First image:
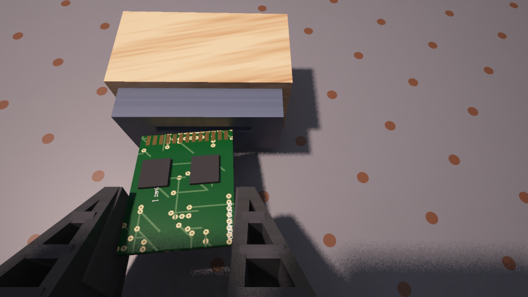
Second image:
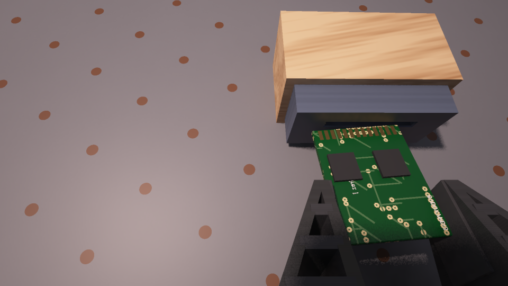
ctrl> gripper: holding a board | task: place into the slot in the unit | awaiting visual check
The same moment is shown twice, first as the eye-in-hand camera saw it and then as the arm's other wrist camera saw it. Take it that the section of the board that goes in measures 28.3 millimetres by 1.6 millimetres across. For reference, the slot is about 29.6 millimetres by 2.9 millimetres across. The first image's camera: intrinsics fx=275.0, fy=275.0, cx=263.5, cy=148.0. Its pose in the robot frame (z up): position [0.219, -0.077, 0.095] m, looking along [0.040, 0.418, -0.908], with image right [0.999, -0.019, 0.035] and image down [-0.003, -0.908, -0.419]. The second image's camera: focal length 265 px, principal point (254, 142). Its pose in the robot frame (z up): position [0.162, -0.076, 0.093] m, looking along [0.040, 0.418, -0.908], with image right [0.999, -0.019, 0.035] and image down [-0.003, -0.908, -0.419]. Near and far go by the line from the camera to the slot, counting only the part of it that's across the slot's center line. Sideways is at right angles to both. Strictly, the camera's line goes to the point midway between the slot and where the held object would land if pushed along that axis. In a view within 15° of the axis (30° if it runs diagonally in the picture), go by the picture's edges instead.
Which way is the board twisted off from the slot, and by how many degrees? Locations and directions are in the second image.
Counterclockwise, 2°
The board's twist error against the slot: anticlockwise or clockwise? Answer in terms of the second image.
The twist error is anticlockwise.
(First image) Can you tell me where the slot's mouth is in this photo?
(204, 129)
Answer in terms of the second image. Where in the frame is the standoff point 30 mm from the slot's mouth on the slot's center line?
(391, 217)
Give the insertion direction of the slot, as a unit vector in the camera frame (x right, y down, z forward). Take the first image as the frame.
[-0.02, -0.91, 0.42]
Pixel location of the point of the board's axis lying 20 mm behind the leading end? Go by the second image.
(375, 183)
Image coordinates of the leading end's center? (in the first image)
(188, 133)
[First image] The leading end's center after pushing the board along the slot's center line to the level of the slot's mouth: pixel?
(188, 130)
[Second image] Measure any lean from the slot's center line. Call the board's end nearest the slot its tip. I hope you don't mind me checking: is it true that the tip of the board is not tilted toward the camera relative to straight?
Yes
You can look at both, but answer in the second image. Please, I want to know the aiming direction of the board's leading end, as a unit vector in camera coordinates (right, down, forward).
[-0.08, -0.81, 0.58]
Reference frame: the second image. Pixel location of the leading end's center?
(354, 128)
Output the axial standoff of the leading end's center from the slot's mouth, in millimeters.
1.2
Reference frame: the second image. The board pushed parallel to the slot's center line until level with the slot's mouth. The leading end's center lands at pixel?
(353, 125)
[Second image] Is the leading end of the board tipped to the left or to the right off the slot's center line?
left
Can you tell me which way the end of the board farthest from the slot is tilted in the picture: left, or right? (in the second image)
Right
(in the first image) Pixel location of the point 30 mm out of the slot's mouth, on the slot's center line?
(196, 226)
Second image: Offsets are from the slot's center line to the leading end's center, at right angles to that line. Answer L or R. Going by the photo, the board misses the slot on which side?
L
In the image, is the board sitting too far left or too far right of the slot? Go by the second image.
Left
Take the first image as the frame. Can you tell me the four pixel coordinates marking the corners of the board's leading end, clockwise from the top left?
(142, 135), (232, 129), (232, 132), (143, 138)
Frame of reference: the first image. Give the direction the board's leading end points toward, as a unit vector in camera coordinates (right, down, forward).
[-0.08, -0.81, 0.58]
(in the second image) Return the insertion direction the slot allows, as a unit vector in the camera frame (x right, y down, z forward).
[-0.02, -0.91, 0.42]
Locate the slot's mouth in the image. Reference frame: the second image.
(370, 124)
